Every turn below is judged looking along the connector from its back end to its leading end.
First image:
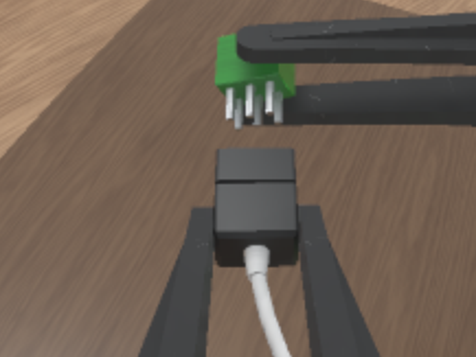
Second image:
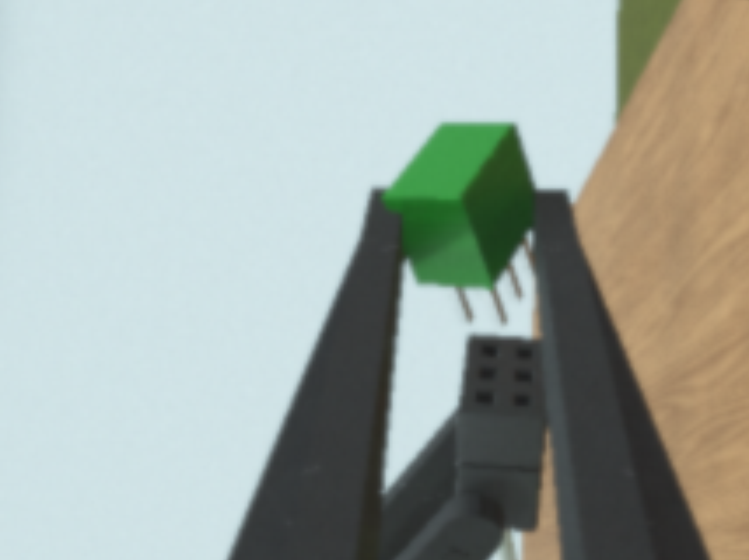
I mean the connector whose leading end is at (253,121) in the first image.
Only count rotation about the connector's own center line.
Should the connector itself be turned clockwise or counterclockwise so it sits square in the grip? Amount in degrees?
26° counterclockwise

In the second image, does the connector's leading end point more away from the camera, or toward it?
Away
